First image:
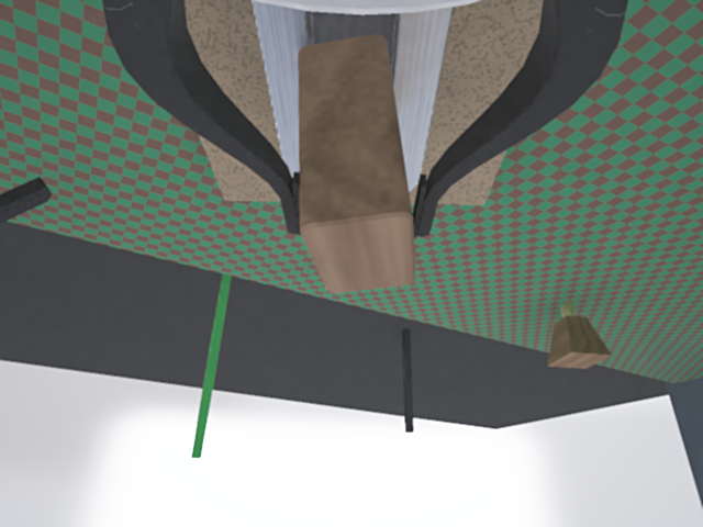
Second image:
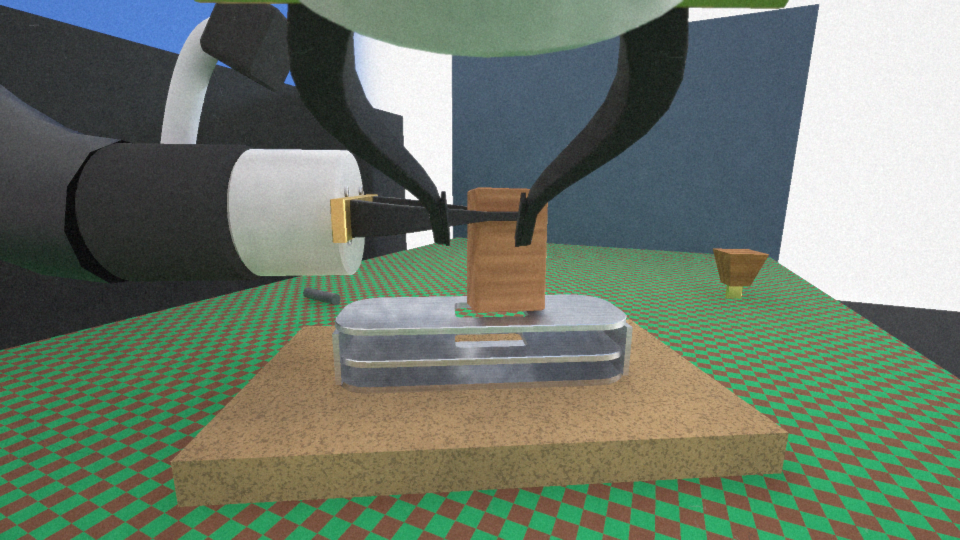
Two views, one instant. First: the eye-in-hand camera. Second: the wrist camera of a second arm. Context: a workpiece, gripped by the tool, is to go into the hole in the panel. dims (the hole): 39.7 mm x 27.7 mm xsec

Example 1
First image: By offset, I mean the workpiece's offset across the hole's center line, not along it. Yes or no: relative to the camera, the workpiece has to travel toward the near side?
Yes
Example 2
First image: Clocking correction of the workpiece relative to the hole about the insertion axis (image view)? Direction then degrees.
CW 8 deg
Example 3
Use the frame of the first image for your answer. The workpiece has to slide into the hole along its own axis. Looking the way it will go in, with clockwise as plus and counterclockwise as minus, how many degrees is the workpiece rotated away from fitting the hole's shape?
-8°
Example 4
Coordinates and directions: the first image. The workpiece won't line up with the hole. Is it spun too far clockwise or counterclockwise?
It's spun 8° too far counterclockwise.
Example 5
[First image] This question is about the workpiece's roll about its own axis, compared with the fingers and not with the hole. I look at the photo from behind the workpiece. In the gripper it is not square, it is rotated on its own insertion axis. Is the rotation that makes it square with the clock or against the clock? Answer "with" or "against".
with
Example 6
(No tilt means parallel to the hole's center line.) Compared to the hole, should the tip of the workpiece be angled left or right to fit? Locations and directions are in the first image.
Right.
